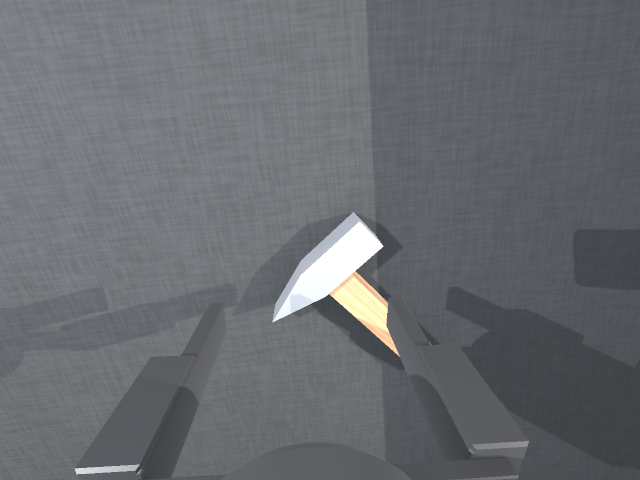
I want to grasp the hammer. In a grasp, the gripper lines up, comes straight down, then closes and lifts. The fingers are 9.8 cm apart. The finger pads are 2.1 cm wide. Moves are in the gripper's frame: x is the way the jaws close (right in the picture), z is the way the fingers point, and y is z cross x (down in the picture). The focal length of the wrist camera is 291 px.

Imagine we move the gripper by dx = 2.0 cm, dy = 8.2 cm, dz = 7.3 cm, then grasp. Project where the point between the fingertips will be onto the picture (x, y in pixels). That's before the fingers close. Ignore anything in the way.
[329, 342]

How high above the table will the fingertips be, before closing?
0.9 cm

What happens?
A finger hits the hammer on the way in.

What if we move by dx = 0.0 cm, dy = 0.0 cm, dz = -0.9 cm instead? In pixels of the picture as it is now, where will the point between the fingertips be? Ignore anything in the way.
[308, 322]

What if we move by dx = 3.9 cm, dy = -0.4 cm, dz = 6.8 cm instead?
[352, 261]

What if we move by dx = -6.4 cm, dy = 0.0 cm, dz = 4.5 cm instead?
[219, 282]

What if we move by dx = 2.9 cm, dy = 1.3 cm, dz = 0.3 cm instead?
[352, 327]
